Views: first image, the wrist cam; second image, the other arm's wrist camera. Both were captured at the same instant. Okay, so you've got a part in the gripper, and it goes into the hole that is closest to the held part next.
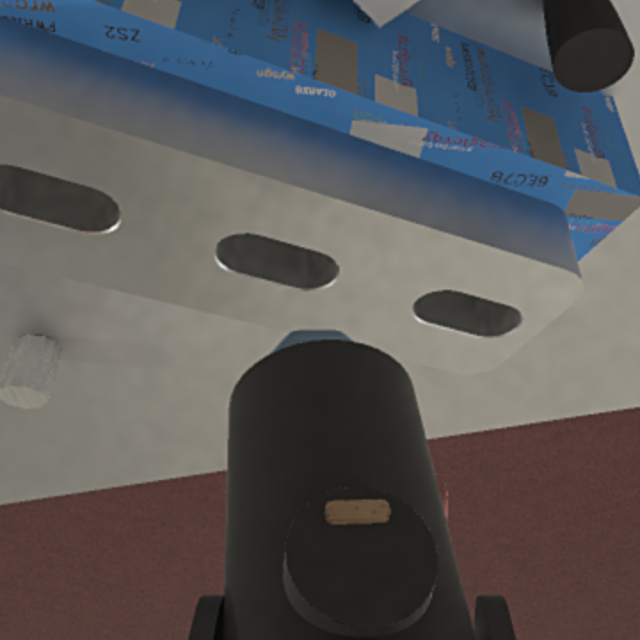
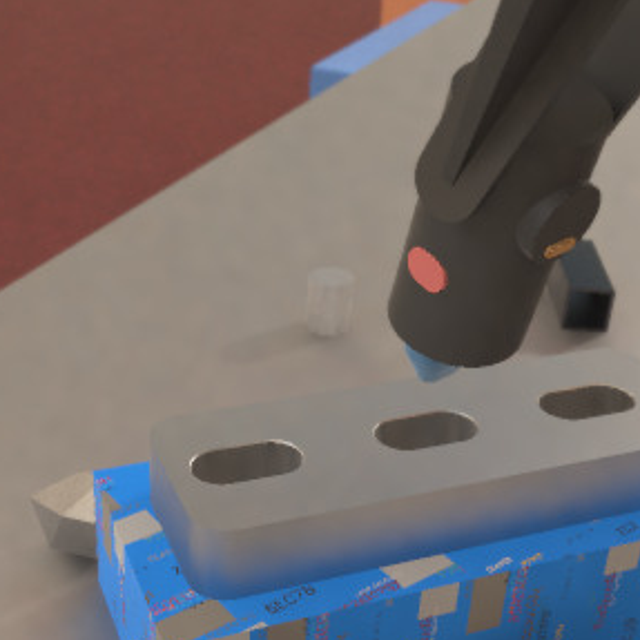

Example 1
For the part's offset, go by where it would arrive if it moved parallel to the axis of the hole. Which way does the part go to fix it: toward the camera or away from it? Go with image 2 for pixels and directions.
Away from the camera, 13 mm.
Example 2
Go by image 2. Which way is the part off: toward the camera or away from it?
Toward the camera, 13 mm.
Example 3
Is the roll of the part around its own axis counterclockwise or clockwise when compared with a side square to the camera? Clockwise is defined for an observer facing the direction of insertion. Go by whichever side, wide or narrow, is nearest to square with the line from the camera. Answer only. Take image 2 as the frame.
clockwise
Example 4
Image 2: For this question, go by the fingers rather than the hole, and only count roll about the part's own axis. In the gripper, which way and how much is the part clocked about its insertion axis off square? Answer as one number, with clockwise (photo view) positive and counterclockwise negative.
6.1°
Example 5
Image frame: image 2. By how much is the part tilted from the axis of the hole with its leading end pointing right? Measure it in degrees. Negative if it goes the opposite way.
-8.8
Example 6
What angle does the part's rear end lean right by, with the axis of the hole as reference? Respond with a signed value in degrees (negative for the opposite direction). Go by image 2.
8.8
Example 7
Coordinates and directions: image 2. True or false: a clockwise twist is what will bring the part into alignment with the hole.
True
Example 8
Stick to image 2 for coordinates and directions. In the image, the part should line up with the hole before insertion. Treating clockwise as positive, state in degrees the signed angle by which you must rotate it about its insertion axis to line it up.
+17.7°
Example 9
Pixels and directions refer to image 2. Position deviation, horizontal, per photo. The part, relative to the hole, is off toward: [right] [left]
Right
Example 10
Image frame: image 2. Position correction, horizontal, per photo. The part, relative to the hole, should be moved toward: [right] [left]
Left
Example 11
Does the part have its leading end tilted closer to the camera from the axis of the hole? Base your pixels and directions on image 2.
no
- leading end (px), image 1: [316, 341]
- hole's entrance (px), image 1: [277, 263]
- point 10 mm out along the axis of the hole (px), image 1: [274, 300]
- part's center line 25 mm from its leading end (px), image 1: [327, 443]
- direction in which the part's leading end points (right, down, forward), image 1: [-0.11, -0.55, 0.83]
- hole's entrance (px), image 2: [426, 429]
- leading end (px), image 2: [438, 369]
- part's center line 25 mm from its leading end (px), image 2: [465, 291]
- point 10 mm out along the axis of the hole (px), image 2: [430, 396]
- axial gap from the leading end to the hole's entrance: 25 mm
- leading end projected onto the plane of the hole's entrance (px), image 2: [427, 456]
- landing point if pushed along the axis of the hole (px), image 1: [320, 241]
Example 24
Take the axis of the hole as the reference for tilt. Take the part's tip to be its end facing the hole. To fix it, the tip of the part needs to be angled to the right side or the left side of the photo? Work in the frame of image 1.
It needs to be angled to the right side.
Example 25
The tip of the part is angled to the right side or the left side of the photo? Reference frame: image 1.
It is angled to the left side.
